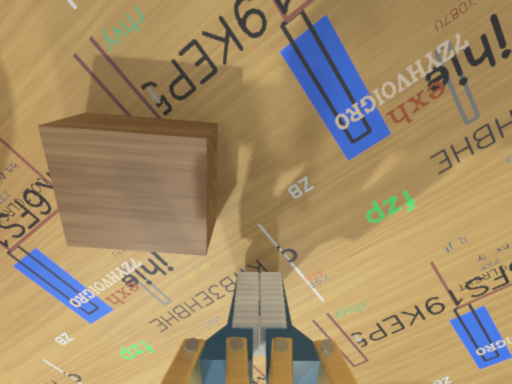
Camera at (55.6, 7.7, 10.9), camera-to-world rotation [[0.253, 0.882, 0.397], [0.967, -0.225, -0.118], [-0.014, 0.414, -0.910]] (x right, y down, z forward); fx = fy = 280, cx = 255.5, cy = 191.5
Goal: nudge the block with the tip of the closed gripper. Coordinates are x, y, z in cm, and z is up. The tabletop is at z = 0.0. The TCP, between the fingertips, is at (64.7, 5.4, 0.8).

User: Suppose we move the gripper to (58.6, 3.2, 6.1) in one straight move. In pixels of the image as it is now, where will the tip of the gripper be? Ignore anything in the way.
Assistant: (91, 267)

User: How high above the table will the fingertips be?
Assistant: 6.1 cm

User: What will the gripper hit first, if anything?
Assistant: Nothing

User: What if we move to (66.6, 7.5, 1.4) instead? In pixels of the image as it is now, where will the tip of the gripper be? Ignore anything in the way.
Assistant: (312, 317)

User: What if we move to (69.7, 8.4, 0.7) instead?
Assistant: (338, 344)

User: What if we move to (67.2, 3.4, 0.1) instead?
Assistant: (235, 318)

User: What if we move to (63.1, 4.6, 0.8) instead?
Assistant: (234, 261)

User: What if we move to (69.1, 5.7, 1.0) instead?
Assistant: (285, 351)
